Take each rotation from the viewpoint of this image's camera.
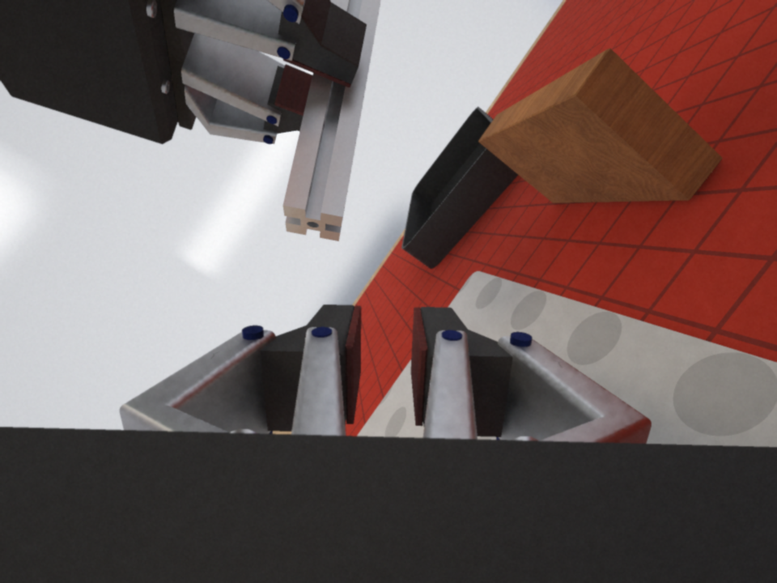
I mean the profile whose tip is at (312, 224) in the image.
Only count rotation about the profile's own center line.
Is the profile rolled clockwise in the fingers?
No

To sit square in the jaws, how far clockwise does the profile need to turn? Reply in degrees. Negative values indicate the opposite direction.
+12
